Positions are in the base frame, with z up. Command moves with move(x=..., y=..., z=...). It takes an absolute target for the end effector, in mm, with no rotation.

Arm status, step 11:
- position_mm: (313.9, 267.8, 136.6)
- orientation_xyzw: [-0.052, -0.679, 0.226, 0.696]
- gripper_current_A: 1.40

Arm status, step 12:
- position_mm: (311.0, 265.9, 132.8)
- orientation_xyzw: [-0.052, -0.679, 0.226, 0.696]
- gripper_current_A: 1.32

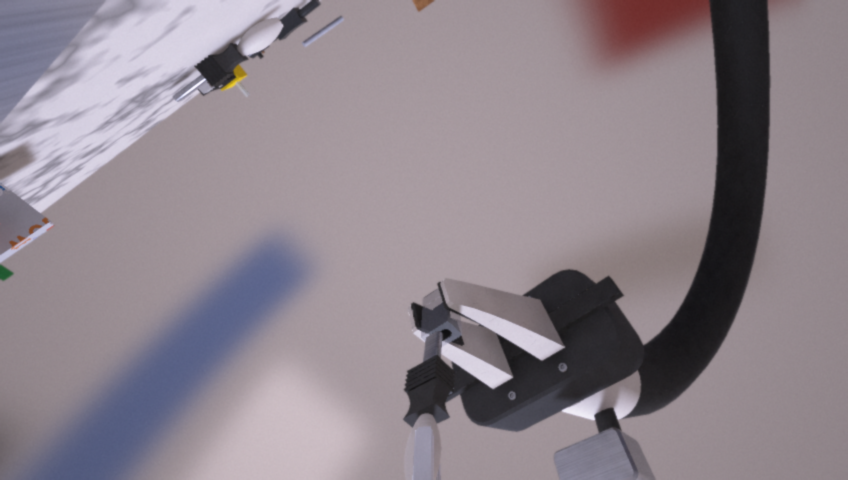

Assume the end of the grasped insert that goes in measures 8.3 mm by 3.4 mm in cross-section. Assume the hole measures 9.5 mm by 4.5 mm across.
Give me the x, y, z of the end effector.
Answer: (311.0, 265.9, 132.8)
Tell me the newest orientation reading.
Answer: [-0.052, -0.679, 0.226, 0.696]
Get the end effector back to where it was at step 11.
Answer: move(x=313.9, y=267.8, z=136.6)
